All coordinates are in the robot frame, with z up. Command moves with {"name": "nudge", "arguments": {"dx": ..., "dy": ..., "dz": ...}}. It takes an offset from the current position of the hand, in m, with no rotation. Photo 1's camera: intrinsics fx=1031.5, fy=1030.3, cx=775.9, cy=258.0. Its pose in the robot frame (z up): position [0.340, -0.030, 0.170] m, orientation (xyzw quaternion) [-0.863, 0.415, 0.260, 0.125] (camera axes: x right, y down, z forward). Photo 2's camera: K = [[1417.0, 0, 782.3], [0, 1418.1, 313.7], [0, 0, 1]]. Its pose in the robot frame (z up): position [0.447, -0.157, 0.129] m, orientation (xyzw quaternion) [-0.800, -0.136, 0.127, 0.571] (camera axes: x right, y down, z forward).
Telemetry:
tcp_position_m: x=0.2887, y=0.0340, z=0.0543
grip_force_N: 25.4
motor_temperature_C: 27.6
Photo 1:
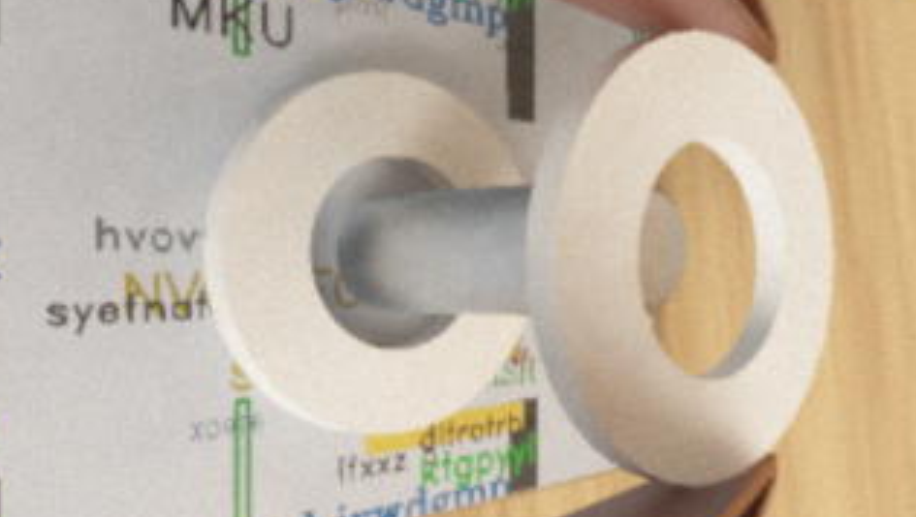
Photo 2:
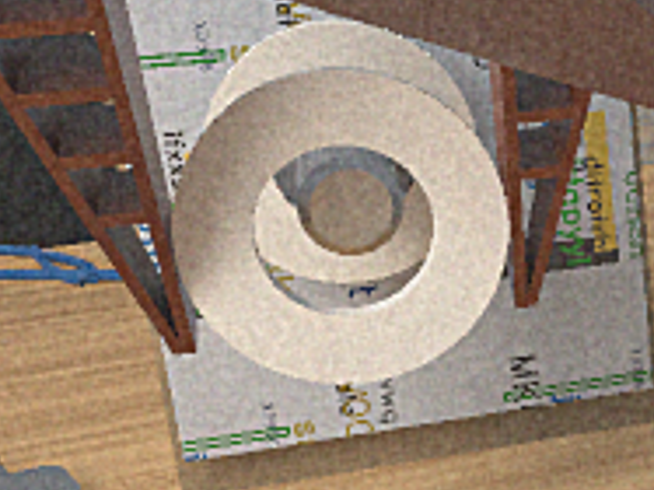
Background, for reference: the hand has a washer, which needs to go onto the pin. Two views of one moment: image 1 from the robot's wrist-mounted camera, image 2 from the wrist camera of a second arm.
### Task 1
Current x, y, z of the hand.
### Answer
x=0.2887, y=0.0340, z=0.0543
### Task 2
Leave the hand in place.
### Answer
{"name": "nudge", "arguments": {"dx": 0.0000, "dy": 0.0000, "dz": 0.0000}}
